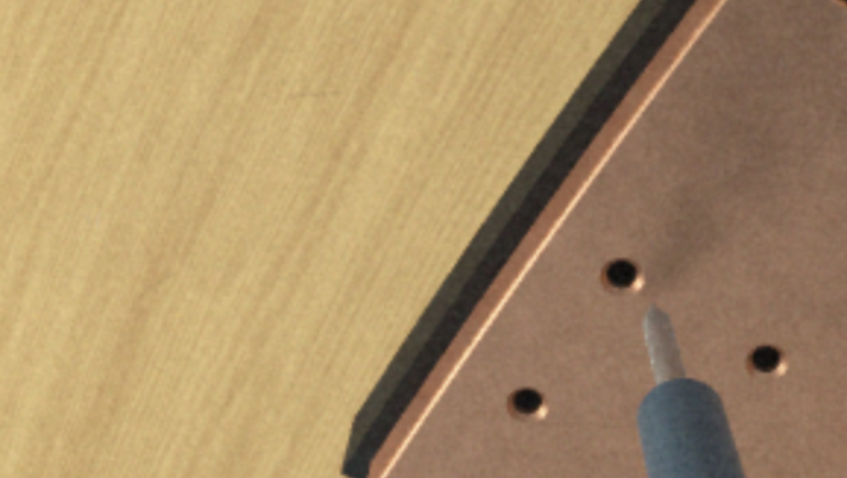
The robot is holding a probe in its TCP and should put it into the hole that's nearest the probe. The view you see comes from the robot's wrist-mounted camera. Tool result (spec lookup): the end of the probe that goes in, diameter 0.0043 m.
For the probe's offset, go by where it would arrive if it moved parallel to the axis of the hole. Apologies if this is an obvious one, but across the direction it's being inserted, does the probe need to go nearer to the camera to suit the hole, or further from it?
nearer
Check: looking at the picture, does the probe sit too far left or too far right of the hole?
Too far right
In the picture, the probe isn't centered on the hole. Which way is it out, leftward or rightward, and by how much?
Rightward, 4 mm
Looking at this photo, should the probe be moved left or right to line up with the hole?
It should be moved left.
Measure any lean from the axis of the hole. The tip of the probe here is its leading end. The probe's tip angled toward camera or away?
away
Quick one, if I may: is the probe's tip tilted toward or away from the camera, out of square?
Away
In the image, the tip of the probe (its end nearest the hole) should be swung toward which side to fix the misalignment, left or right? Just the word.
right
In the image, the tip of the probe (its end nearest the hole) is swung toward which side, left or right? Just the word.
left
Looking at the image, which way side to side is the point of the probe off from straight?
Left
